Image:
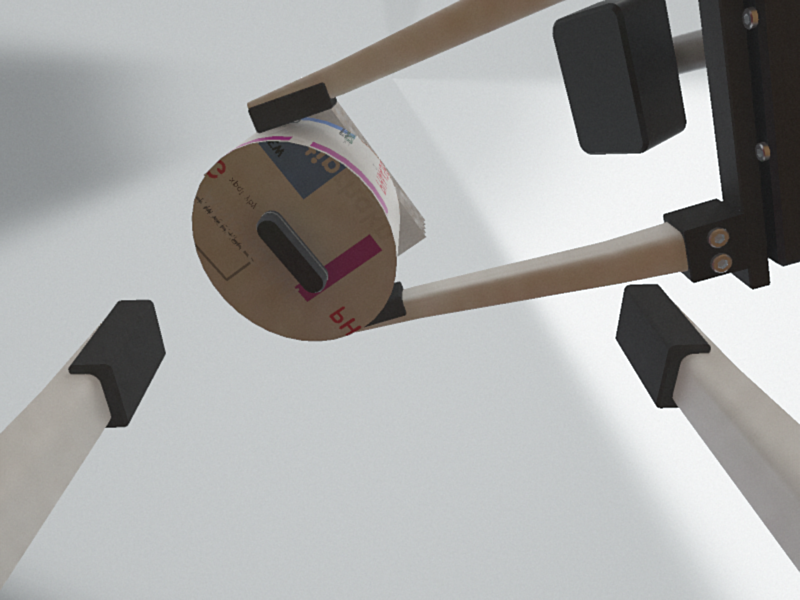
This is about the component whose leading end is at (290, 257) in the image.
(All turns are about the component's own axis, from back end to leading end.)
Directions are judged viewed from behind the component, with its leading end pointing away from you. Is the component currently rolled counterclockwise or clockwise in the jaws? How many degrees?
Clockwise, 18.0°
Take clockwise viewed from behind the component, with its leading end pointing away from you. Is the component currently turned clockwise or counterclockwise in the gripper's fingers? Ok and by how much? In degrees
Clockwise, 18.0°
